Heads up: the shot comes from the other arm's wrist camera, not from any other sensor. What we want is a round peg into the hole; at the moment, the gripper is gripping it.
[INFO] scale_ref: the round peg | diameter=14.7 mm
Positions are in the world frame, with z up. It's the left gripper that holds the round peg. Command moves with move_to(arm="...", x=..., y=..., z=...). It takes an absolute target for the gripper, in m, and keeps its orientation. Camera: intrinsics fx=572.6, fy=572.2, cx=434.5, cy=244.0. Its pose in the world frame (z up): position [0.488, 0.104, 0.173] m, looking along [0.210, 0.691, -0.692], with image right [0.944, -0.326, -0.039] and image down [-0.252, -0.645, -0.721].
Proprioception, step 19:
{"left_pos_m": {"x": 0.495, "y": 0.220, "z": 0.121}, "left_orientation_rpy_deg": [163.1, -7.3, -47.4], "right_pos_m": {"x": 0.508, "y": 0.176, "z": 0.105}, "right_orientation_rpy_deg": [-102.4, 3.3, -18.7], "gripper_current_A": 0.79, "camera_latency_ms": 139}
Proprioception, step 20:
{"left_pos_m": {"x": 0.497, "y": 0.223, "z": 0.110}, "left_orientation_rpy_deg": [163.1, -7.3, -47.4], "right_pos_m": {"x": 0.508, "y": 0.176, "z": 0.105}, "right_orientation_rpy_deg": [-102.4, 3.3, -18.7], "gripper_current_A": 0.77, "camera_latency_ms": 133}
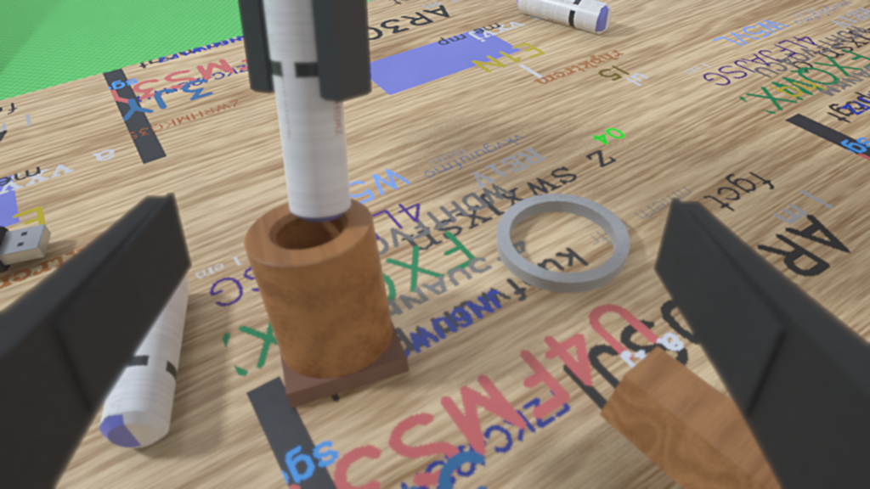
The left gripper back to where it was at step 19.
move_to(arm="left", x=0.495, y=0.220, z=0.121)

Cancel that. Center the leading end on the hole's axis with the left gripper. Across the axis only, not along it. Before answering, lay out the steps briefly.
Now at {"x": 0.497, "y": 0.223, "z": 0.110}
Move by {"x": -0.004, "y": -0.003, "z": 0.001}
x: 0.497 - 0.004 = 0.493
y: 0.223 - 0.003 = 0.220
z: 0.110 + 0.001 = 0.111
Answer: move_to(arm="left", x=0.493, y=0.220, z=0.111)
